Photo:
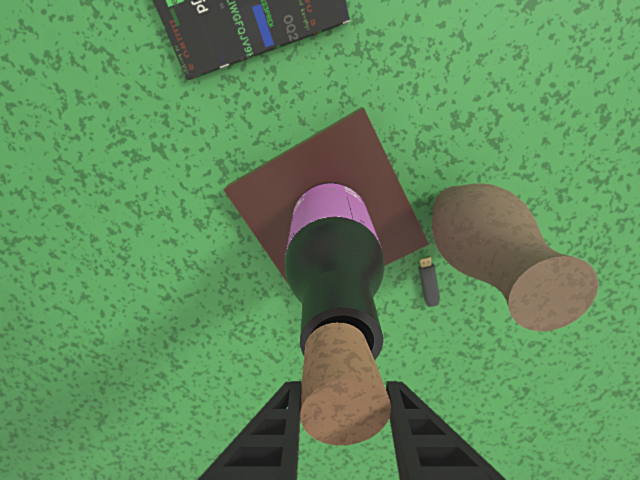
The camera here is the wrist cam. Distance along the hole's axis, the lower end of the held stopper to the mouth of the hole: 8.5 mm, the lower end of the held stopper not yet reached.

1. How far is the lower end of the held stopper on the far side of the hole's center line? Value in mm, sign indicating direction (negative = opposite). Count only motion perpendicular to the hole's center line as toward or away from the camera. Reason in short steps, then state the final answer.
Leading end at [335, 348], hole at [341, 342]
Gap along the axis ≈ 8.5 mm
Pushed straight in, it lands at [334, 331]
Its miss has a component of 11.6 px nearer to the camera
Scale that way ≈ 2.37 px/mm
Offset = 11.6 / 2.37 = 4.9 mm
=> -4.9

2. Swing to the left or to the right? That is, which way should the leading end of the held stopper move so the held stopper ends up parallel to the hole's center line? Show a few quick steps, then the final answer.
Leading end at [335, 348]
20 mm back along its center line: [343, 398]
If it were straight, that would be at [339, 399]
The difference has a component of 4.3 px to the right
At about 3.75 px/mm, that's 4.3 / 3.75 = 1.1 mm
Its back end leans asin(1.1 / 20) = 3° that way, so its leading end points to the left
=> Right

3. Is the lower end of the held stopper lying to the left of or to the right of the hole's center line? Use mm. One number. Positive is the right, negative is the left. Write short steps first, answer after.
Leading end at [335, 348], hole at [341, 342]
Gap along the axis ≈ 8.5 mm
Pushed straight in, it lands at [334, 331]
Its miss has a component of 5.9 px to the left
Scale that way ≈ 2.93 px/mm
Offset = 5.9 / 2.93 = 2.0 mm
=> -2.0

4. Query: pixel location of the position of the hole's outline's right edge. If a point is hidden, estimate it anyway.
[374, 340]

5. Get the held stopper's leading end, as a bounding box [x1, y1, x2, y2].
[305, 322, 366, 372]

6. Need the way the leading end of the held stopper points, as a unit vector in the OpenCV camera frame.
[-0.07, -0.40, 0.91]

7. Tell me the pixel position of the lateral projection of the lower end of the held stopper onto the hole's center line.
[343, 359]
